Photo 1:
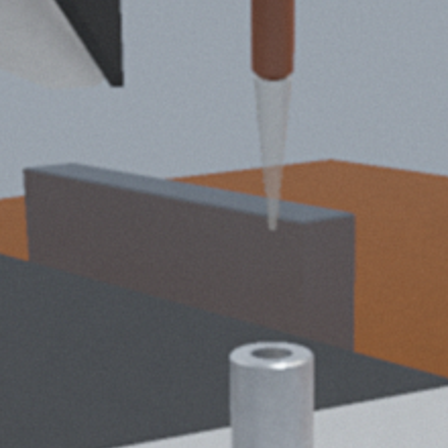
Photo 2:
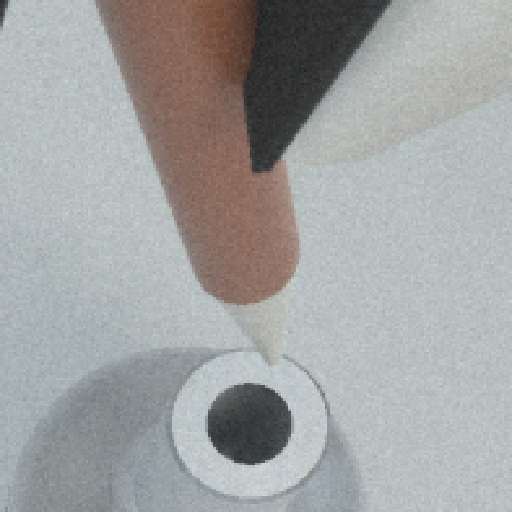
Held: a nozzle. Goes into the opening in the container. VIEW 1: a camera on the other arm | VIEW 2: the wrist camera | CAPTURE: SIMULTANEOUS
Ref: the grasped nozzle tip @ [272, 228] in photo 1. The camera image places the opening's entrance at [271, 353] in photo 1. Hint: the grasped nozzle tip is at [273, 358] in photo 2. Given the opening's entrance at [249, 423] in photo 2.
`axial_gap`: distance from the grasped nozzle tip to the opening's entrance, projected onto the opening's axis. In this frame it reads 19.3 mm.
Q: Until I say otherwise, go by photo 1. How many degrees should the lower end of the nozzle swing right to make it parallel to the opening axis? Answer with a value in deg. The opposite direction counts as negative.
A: 1
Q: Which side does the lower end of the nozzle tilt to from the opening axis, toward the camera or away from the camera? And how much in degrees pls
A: Away, 14°
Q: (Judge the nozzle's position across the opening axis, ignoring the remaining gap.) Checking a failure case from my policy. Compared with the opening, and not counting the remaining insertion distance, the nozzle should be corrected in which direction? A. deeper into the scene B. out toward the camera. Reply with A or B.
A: A
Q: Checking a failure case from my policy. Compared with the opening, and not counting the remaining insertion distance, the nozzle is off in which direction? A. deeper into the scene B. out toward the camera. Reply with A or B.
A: B
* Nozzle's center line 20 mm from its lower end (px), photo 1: [272, 94]
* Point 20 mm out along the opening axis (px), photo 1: [270, 221]
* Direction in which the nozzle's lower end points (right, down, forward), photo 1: [-0.05, 0.86, 0.51]
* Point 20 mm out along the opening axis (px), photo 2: [300, 349]
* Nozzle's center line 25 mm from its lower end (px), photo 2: [243, 245]
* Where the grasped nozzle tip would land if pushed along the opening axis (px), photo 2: [228, 429]
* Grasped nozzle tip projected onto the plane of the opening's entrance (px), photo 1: [273, 356]
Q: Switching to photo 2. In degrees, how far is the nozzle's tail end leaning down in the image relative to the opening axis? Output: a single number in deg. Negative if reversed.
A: 1
